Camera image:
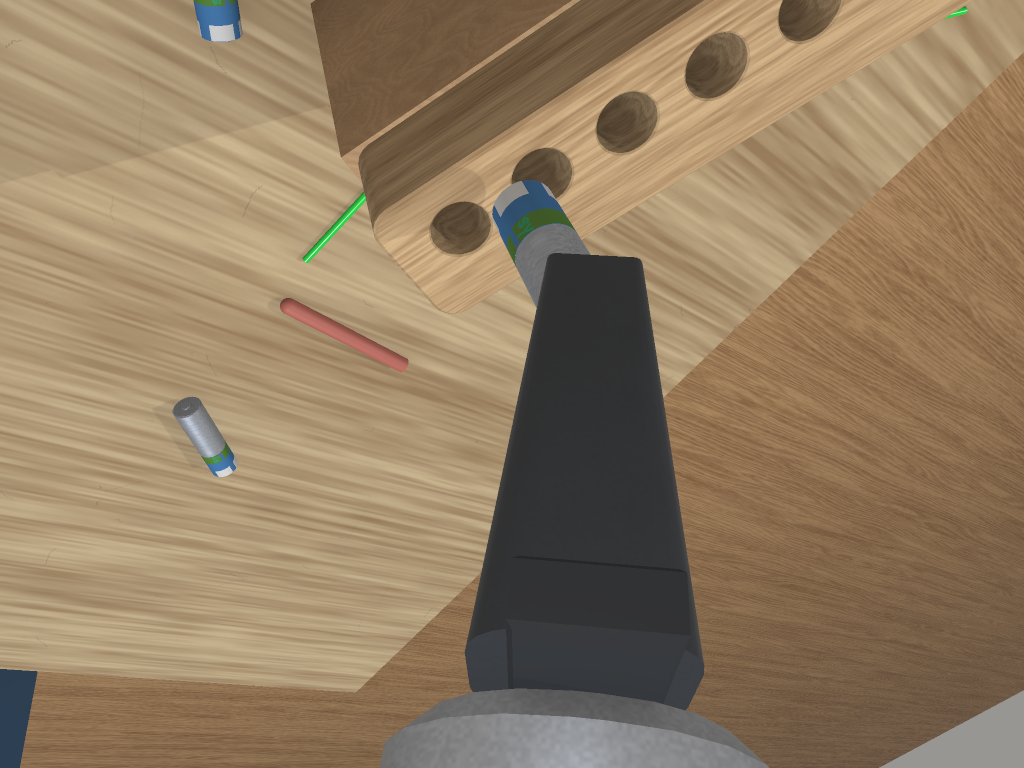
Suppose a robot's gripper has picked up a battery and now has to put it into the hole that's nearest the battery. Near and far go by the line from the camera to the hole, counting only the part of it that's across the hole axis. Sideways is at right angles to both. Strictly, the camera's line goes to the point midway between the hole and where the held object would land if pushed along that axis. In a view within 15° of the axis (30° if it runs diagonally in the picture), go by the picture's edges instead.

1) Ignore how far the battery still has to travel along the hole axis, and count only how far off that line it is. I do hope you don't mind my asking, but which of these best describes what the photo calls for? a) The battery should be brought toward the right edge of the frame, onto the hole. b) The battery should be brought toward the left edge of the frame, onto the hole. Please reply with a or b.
a
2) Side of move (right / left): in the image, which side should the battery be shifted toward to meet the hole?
Right
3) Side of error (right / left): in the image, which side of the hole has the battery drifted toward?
Left
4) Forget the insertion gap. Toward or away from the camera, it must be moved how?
Away from the camera
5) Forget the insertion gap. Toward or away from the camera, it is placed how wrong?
Too much toward the camera
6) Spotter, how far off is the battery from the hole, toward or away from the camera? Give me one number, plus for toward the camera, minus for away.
+3 mm
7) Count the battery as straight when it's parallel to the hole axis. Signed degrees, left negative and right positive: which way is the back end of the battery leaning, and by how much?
+2°
